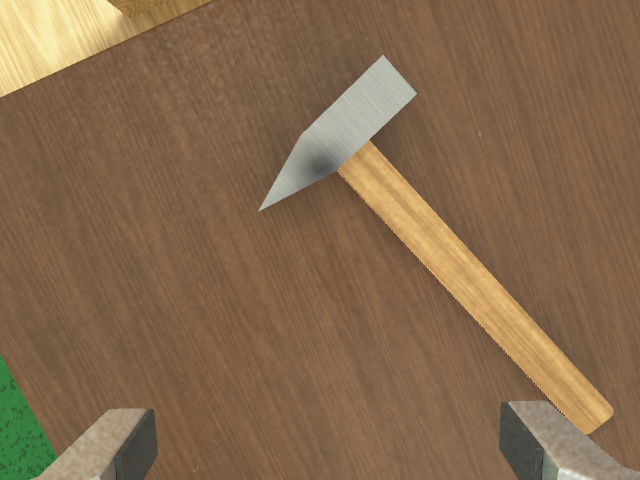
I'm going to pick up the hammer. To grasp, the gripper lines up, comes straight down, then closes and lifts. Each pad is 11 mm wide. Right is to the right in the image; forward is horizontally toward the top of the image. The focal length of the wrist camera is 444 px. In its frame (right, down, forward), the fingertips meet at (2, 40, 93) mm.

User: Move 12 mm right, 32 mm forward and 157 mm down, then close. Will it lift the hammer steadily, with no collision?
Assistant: No

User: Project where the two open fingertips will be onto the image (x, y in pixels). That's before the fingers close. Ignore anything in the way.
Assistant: (279, 210) and (410, 207)

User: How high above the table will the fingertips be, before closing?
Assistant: 18 mm

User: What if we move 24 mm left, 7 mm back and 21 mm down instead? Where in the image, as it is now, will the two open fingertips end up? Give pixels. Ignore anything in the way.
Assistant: (96, 408) and (372, 403)

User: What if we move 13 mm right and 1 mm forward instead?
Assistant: (220, 427) and (563, 420)

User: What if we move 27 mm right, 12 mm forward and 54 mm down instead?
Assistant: (297, 300) and (518, 295)

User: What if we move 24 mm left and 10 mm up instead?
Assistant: (8, 462) and (390, 455)

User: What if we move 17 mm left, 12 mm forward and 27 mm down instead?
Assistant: (129, 329) and (399, 323)

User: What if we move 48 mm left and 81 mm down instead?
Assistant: (109, 309) and (293, 305)
